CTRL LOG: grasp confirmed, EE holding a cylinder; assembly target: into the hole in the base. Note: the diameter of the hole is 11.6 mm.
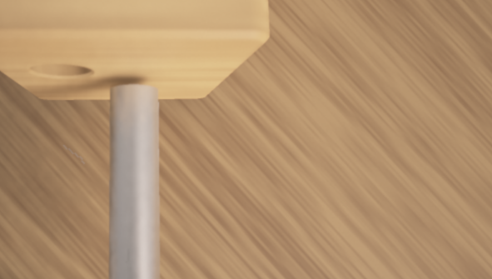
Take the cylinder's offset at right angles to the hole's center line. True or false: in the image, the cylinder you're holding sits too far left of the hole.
False
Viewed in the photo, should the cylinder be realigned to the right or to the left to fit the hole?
Left
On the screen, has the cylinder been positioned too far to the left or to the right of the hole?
It has been positioned too far to the right.
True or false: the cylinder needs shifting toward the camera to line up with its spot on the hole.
True
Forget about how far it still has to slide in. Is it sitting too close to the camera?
No
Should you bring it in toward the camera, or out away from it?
In toward the camera
